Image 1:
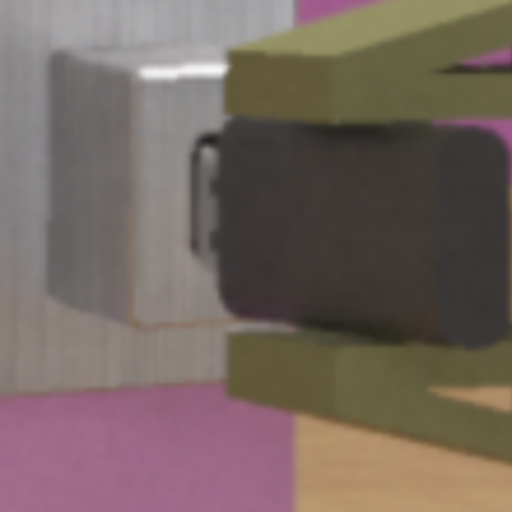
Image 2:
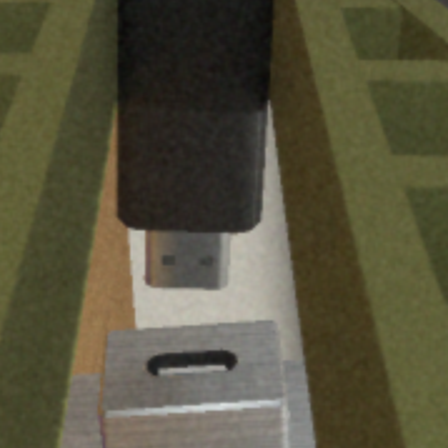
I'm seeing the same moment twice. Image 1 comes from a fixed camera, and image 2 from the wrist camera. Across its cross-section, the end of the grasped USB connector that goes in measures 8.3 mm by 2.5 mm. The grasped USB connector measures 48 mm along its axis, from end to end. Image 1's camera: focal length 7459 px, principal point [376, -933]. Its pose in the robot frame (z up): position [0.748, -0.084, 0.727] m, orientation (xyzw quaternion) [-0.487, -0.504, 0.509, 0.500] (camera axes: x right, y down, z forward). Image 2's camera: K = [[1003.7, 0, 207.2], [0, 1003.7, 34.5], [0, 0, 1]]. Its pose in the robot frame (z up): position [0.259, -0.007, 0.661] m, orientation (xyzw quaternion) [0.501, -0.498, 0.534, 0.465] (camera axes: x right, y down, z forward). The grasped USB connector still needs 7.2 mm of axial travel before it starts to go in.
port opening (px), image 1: [211, 196]
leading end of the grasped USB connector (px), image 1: [214, 212]
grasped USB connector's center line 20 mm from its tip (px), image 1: [316, 222]
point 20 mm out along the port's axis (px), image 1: [338, 234]
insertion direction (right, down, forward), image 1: [-0.44, 0.01, 0.90]
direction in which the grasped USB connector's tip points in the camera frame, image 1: [-0.35, 0.11, 0.93]
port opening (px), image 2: [191, 363]
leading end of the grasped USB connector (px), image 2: [186, 283]
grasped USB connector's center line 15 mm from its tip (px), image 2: [191, 143]
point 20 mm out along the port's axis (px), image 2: [177, 189]
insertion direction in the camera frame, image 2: [0.06, 0.92, 0.40]
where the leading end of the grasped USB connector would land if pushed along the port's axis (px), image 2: [191, 341]
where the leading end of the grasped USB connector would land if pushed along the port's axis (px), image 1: [170, 199]
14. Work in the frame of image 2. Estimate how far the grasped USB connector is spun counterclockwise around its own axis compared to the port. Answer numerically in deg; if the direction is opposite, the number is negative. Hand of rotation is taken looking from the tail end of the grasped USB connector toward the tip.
-1
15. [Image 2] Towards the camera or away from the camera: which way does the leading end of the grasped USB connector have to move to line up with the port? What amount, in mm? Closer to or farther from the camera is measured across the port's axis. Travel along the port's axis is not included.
3.1 mm towards
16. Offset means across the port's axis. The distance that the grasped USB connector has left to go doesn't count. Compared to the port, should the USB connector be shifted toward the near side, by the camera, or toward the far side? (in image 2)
Toward the near side, 3.1 mm.
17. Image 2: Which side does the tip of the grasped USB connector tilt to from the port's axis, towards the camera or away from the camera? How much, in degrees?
5 degrees towards
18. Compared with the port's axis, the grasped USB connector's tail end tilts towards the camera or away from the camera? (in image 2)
away
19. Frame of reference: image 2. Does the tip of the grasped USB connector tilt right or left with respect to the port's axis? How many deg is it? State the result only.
6 degrees left
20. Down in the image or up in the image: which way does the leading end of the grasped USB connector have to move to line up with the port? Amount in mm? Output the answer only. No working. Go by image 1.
1.0 mm up
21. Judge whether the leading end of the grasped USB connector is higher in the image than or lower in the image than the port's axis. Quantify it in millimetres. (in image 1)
1.0 mm lower
